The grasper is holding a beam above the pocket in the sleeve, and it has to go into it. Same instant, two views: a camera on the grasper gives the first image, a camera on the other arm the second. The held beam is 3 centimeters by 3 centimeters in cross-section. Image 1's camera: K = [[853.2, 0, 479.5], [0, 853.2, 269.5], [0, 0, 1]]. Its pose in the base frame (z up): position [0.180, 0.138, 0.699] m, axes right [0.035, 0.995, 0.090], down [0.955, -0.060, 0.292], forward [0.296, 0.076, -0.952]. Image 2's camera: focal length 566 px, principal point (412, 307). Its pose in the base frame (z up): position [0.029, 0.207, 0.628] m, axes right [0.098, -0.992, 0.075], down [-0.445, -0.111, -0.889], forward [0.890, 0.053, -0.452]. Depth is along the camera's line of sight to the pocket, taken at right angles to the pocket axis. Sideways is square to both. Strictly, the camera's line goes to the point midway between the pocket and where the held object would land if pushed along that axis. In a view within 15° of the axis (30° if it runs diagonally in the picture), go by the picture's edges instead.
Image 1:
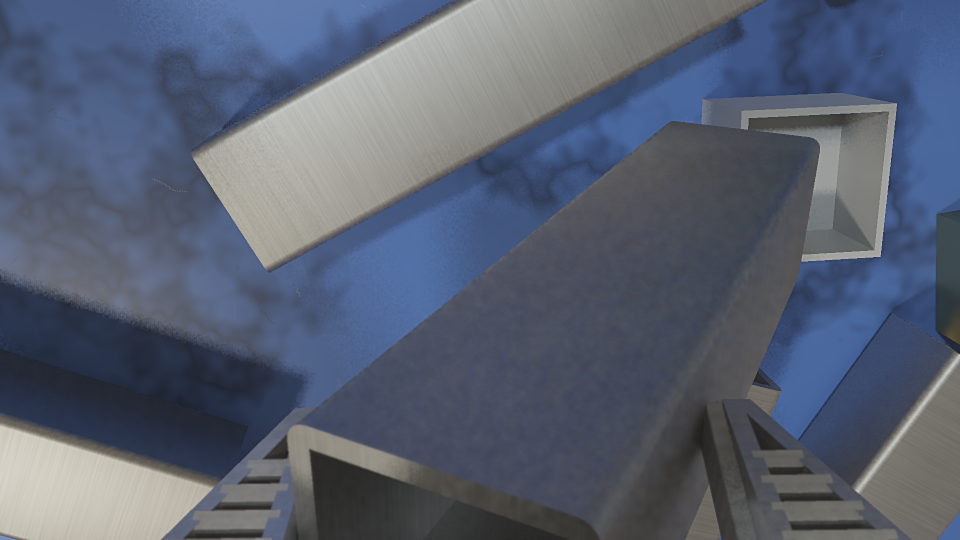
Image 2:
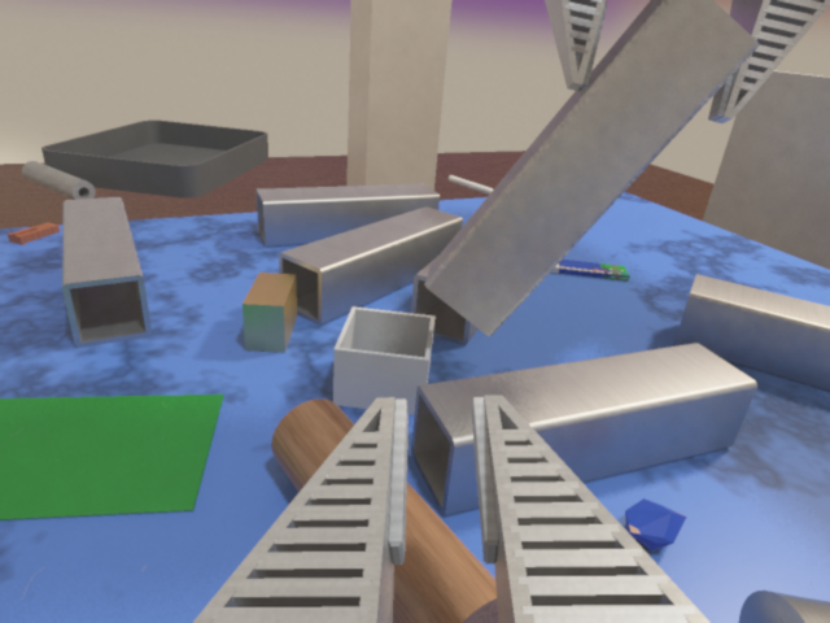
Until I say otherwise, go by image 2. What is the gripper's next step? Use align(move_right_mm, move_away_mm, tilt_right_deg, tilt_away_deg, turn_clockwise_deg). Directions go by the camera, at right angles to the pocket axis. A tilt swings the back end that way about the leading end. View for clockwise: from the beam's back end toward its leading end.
align(-26.0, 2.9, -33, -5, -4)
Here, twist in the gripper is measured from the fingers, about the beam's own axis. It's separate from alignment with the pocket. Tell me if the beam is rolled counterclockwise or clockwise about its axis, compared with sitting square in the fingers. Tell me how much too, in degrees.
Clockwise, 3 deg
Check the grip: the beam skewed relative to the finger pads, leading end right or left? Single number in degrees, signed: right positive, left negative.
-26
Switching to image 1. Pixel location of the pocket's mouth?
(813, 186)
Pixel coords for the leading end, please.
(730, 202)
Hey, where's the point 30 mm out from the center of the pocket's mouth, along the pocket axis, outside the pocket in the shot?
(886, 217)
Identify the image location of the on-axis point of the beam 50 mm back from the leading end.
(657, 301)
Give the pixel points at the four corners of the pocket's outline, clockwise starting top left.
(748, 118), (889, 111), (874, 250), (740, 258)
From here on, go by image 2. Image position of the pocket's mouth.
(387, 331)
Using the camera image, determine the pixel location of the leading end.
(459, 299)
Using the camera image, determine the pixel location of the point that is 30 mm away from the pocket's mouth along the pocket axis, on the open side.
(392, 260)
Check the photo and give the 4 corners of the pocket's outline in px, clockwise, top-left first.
(355, 309), (430, 317), (424, 357), (339, 347)
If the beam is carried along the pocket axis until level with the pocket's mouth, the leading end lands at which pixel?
(453, 341)
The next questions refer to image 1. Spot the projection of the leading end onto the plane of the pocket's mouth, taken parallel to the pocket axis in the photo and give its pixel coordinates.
(700, 184)
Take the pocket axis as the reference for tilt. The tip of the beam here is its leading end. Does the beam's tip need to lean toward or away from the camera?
It needs to lean toward the camera.
